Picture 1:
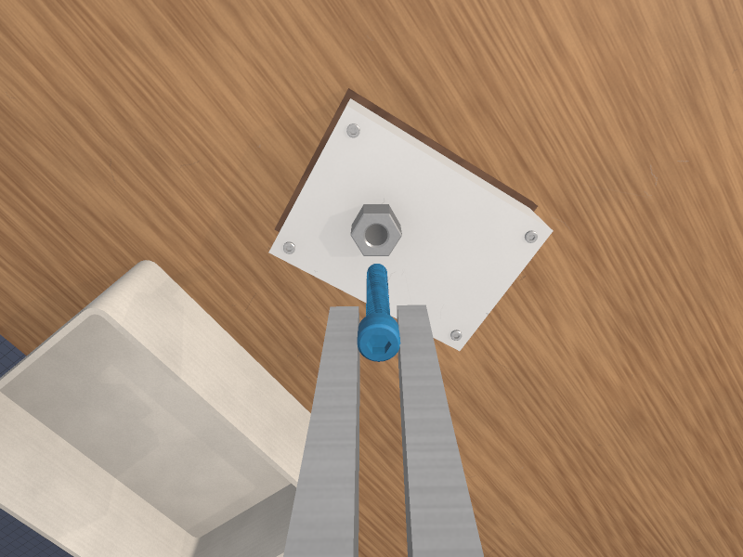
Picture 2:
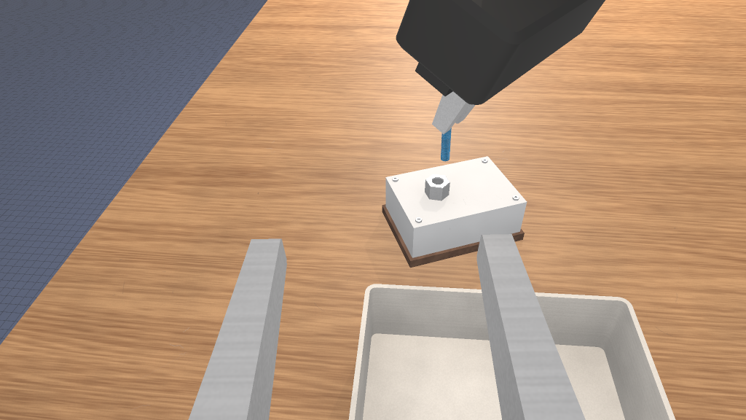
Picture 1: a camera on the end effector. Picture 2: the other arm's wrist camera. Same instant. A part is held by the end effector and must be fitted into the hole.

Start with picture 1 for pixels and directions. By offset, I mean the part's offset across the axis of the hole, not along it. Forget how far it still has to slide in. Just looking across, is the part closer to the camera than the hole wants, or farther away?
farther away
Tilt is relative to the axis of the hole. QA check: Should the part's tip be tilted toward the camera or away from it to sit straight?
The tip should be tilted 2° toward the camera.
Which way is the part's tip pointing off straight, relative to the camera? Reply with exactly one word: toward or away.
away
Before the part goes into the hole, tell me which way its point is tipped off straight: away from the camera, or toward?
Away
